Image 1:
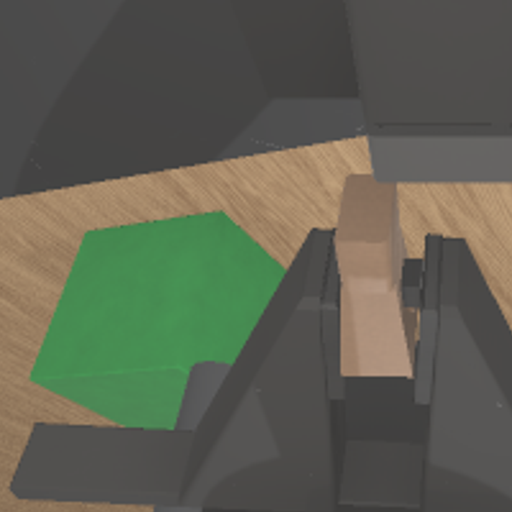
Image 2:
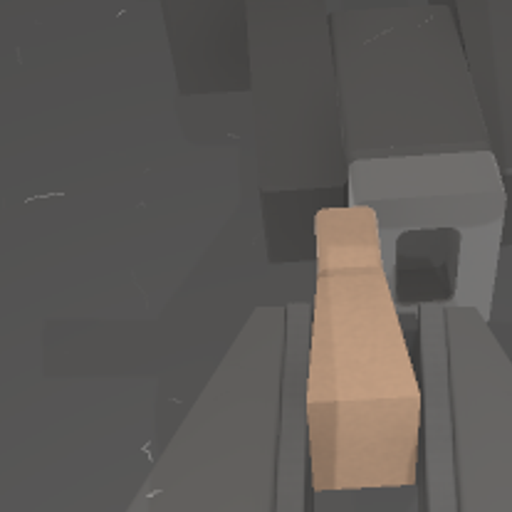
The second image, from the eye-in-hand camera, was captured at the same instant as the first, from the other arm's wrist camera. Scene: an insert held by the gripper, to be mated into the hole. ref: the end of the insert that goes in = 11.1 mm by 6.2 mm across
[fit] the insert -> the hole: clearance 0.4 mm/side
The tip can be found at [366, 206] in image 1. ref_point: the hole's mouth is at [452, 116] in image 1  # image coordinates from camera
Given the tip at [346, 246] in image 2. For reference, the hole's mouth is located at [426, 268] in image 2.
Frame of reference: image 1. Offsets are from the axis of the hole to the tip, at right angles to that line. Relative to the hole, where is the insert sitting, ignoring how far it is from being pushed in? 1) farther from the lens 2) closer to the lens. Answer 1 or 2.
2

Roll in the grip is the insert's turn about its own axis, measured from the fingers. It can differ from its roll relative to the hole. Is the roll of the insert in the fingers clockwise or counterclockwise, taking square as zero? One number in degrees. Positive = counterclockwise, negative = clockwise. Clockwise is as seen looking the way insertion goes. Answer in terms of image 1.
0

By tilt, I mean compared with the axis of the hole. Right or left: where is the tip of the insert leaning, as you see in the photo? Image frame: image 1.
right

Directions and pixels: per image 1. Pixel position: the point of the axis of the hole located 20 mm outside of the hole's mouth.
[458, 225]

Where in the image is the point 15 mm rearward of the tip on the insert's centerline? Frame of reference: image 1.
[375, 285]

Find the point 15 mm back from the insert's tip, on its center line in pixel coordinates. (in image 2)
[355, 353]

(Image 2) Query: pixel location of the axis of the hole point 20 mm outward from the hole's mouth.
[454, 402]

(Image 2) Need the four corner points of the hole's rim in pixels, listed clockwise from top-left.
[398, 232], [459, 228], [452, 301], [396, 305]

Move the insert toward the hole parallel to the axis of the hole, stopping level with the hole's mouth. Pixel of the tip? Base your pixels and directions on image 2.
[341, 212]

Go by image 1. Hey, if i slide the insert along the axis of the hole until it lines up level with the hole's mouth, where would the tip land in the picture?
[360, 174]
